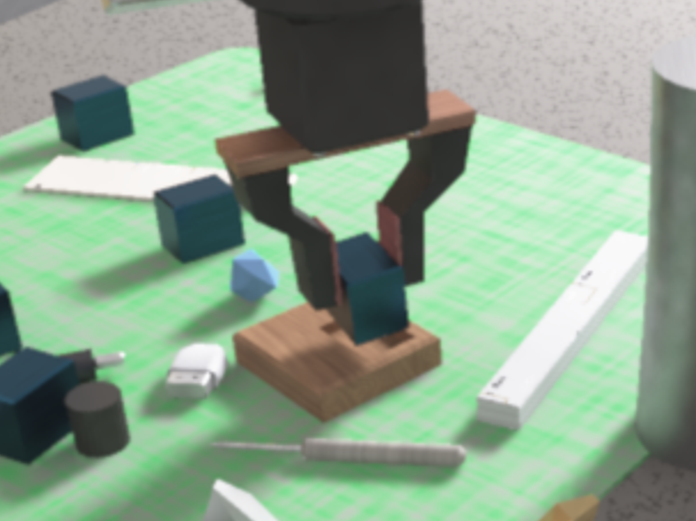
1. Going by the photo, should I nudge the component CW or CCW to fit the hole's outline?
Nudge it 14° CCW.
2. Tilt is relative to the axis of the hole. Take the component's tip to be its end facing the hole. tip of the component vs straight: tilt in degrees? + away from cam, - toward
+3°
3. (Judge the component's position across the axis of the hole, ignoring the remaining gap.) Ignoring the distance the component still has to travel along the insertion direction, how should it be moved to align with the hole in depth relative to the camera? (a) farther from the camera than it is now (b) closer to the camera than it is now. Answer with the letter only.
a
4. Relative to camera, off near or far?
Near
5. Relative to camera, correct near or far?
Far
